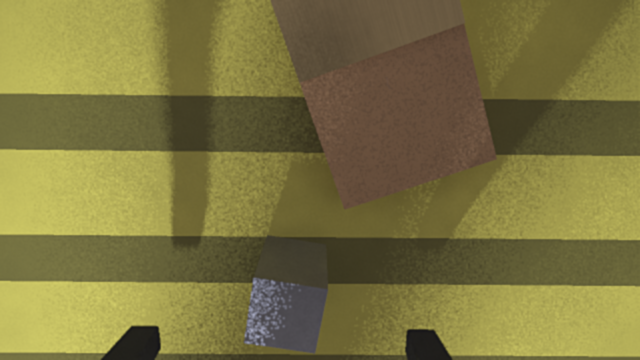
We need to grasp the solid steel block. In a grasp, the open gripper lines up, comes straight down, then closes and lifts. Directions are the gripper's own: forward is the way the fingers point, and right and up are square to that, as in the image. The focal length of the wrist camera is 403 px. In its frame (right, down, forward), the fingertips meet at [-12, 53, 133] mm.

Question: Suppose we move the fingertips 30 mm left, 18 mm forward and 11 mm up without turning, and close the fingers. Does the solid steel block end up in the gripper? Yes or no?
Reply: No

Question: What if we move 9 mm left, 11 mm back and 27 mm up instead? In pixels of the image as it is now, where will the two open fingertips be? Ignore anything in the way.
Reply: [105, 281] and [388, 286]
